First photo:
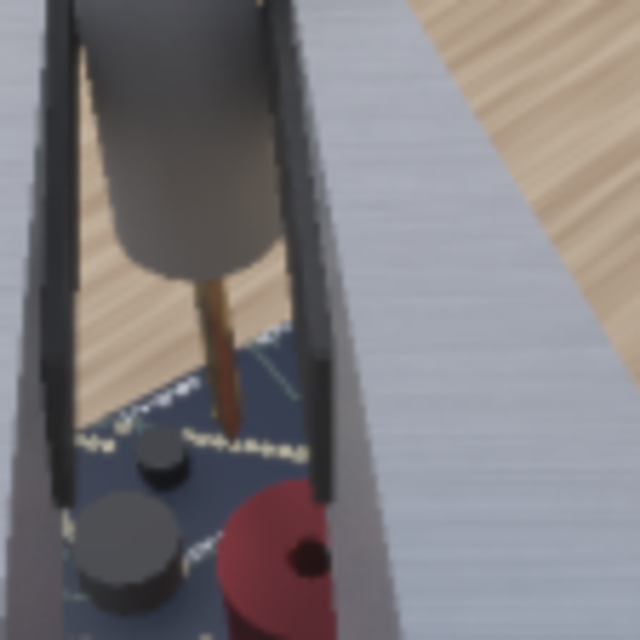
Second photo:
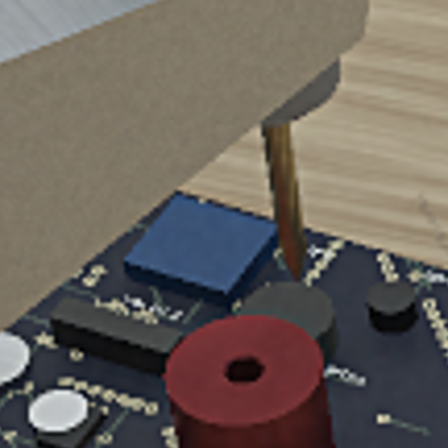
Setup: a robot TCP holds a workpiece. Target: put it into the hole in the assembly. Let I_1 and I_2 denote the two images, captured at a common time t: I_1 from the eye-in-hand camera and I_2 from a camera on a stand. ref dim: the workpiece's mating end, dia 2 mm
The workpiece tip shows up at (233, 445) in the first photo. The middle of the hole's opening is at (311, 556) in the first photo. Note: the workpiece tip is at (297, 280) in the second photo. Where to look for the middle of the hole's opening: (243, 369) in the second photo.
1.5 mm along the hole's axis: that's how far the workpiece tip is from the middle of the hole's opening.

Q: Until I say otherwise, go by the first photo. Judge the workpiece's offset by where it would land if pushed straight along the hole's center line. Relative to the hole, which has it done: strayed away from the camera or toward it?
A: away
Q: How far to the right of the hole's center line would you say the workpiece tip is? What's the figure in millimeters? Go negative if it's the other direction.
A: -3.7
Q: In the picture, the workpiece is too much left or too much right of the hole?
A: Too much left
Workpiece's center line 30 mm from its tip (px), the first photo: (179, 81)
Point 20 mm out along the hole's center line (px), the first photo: (277, 321)
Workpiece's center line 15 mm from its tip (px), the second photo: (275, 126)
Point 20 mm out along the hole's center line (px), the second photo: (208, 161)
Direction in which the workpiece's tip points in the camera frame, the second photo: [-0.01, 0.68, 0.73]
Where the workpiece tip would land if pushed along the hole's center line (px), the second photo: (299, 295)
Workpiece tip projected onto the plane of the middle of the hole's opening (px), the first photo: (235, 461)
